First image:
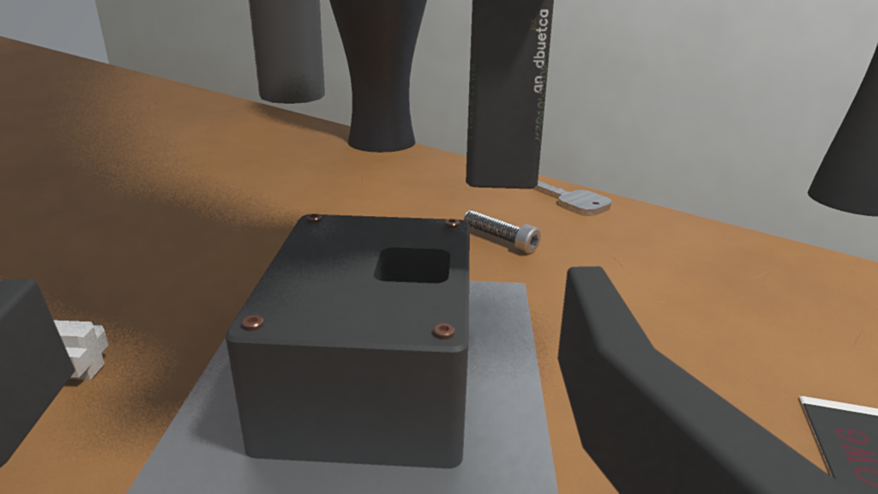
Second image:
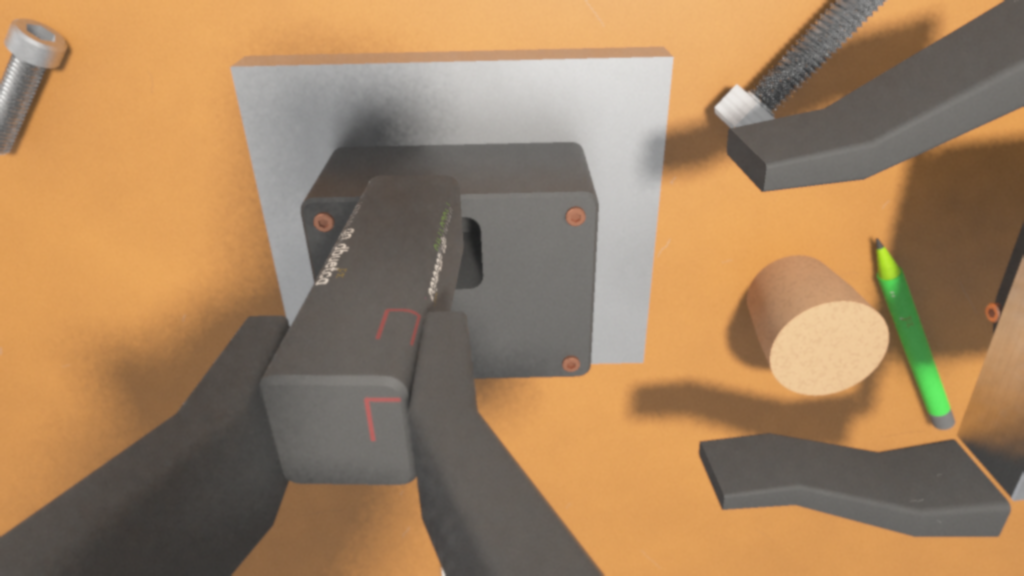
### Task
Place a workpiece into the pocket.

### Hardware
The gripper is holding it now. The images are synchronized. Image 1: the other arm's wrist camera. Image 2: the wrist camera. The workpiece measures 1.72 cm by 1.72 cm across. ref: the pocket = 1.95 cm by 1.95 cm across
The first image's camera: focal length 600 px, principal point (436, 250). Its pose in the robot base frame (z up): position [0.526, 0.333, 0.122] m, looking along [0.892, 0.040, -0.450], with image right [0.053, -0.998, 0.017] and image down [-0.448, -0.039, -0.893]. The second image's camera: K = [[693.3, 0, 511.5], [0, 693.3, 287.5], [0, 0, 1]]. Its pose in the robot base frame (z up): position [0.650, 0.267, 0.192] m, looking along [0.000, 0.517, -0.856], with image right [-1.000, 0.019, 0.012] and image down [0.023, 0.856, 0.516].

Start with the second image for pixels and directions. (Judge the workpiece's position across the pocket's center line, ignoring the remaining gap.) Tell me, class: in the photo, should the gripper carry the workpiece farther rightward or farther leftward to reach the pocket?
It should carry it farther rightward.
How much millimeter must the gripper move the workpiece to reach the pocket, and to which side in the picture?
6.5 mm to the right
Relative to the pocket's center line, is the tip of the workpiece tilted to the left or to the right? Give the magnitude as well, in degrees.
right, 3°
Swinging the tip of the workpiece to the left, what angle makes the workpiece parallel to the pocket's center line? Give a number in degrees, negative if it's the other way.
3
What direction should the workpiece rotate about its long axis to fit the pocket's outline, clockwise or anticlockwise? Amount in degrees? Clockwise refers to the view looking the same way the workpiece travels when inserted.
0°
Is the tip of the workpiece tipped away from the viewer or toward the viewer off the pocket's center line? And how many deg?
toward, 1°
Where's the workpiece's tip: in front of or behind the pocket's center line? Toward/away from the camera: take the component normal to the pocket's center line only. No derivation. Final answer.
in front
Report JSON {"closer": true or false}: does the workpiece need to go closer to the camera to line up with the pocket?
{"closer": false}
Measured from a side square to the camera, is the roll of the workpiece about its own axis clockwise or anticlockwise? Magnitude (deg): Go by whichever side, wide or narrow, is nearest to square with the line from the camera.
anticlockwise, 22°
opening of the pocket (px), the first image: (413, 264)
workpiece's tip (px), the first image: (500, 178)
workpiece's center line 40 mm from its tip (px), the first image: (510, 5)
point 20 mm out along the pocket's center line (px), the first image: (413, 194)
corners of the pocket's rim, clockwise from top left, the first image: (381, 246), (450, 249), (448, 284), (371, 280)
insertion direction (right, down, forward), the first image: [-0.02, 0.89, 0.45]
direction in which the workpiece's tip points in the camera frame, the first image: [-0.02, 0.91, 0.41]
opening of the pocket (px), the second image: (441, 254)
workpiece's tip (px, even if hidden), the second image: (417, 216)
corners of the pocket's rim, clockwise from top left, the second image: (396, 218), (480, 216), (483, 288), (404, 290)
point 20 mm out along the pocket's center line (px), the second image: (434, 299)
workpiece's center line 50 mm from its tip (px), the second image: (358, 381)
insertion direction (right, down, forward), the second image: [-0.01, -0.52, 0.86]
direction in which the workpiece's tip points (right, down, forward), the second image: [0.04, -0.52, 0.85]
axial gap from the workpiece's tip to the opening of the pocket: 24.5 mm
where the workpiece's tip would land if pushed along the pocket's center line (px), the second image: (429, 168)
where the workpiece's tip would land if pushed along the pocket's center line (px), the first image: (494, 265)
